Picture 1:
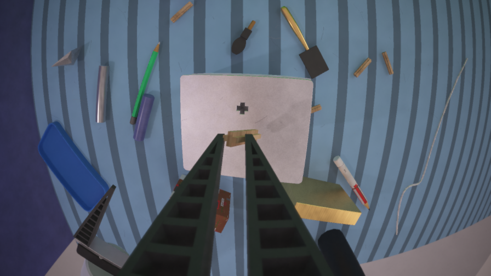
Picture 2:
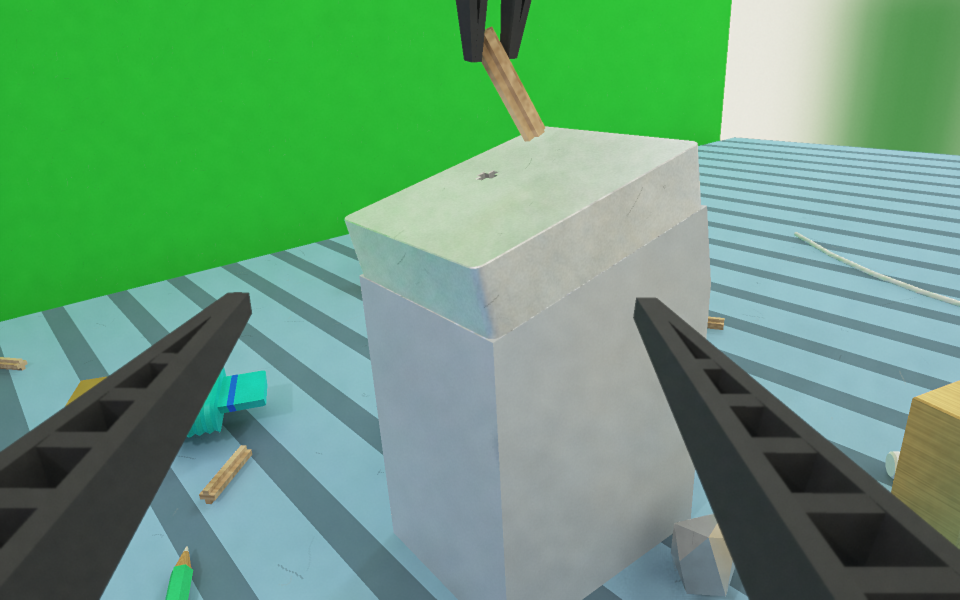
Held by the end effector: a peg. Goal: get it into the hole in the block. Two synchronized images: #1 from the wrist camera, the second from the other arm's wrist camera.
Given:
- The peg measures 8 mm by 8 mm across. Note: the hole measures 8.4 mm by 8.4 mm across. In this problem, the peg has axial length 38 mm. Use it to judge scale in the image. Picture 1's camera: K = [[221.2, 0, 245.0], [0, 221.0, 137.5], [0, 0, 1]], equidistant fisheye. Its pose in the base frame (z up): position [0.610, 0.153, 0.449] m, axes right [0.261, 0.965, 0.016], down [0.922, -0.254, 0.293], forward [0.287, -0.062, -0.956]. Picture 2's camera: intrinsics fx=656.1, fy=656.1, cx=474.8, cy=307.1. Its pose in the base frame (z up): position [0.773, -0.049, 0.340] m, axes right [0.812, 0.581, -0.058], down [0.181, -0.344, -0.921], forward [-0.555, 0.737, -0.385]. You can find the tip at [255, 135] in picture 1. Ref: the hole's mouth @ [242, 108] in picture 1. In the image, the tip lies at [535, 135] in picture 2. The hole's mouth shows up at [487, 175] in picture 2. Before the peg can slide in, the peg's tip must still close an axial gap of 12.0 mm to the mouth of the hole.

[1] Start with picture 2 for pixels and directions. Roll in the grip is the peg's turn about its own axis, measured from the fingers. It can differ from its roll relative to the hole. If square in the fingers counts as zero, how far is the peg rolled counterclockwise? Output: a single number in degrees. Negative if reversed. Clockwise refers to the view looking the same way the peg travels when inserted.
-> -8.7

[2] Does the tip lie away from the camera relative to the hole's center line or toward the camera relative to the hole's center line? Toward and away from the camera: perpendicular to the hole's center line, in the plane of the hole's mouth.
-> Toward

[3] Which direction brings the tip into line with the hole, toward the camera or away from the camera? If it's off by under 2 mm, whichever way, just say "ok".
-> Away

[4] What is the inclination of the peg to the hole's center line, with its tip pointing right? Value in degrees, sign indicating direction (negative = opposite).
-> 17.4

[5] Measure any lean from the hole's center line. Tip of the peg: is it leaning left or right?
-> Right.

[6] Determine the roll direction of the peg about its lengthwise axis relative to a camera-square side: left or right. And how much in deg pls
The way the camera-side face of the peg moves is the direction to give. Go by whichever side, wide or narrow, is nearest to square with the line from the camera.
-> Right, 31.3 degrees
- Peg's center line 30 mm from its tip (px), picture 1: [235, 138]
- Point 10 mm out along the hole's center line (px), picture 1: [239, 110]
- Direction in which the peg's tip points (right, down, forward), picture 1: [0.40, -0.07, 0.91]
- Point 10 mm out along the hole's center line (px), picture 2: [481, 148]
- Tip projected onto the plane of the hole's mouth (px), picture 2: [541, 167]
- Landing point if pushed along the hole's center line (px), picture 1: [257, 130]

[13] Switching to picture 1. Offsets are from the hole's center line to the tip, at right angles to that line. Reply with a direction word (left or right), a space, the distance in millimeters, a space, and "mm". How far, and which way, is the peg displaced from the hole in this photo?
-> right 12 mm

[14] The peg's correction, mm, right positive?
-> -12 mm
